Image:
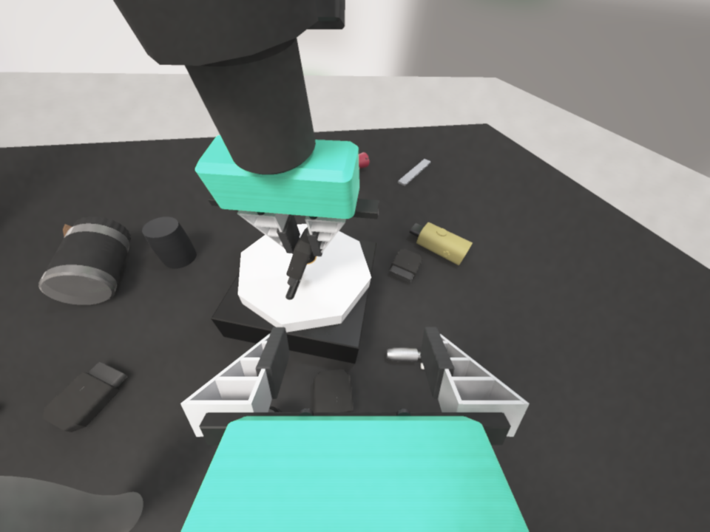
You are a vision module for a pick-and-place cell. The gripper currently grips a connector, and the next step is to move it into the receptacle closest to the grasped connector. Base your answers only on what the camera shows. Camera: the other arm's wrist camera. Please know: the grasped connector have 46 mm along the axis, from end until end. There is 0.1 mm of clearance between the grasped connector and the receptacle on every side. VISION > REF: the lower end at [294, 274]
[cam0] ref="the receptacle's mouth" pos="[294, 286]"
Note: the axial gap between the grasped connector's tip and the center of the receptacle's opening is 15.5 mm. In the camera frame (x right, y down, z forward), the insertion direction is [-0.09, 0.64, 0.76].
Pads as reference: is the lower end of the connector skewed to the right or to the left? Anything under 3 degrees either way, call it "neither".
Left
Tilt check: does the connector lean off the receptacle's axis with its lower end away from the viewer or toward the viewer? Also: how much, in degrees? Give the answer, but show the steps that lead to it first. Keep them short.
Lower end at [294, 274]
30 mm back along its center line: [304, 249]
If it were straight, that would be at [291, 251]
The difference has a component of 2.0 px away from the viewer
At about 0.9 px/mm, that's 2.0 / 0.9 = 2.2 mm
Its rear end leans asin(2.2 / 30) = 4° that way, so its lower end points toward the viewer
Final answer: 4 degrees toward
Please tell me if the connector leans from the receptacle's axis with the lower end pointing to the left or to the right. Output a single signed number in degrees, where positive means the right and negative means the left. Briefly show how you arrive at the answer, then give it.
Lower end at [294, 274]
30 mm back along its center line: [304, 249]
If it were straight, that would be at [291, 251]
The difference has a component of 13.0 px to the right
At about 1.26 px/mm, that's 13.0 / 1.26 = 10.3 mm
Its rear end leans asin(10.3 / 30) = 20° that way, so its lower end points to the left
Final answer: -20
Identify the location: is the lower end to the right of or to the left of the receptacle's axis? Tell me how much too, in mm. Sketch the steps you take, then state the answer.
Lower end at [294, 274], receptacle at [294, 286]
Gap along the axis ≈ 15.5 mm
Pushed straight in, it lands at [296, 285]
Its miss has a component of 2.5 px to the right
Scale that way ≈ 1.1 px/mm
Offset = 2.5 / 1.1 = 2.3 mm
Final answer: 2.3 mm right
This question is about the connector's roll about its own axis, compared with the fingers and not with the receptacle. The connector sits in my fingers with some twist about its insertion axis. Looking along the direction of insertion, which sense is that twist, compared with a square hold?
Counterclockwise
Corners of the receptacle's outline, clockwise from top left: [295, 273], [302, 274], [292, 300], [284, 298]
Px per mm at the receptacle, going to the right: 1.1
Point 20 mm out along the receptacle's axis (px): [291, 272]
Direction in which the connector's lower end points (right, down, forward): [-0.39, 0.71, 0.59]
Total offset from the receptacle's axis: 2.4 mm
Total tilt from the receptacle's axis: 21 degrees
